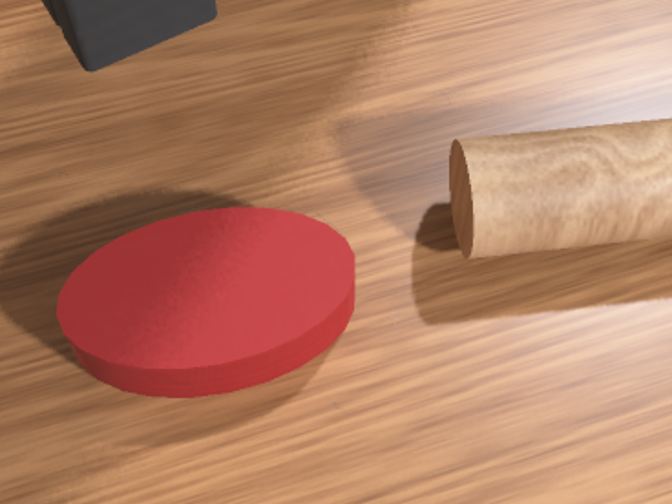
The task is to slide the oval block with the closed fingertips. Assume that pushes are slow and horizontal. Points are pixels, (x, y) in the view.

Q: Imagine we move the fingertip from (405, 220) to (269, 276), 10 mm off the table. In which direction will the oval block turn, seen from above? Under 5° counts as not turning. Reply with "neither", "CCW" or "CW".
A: neither
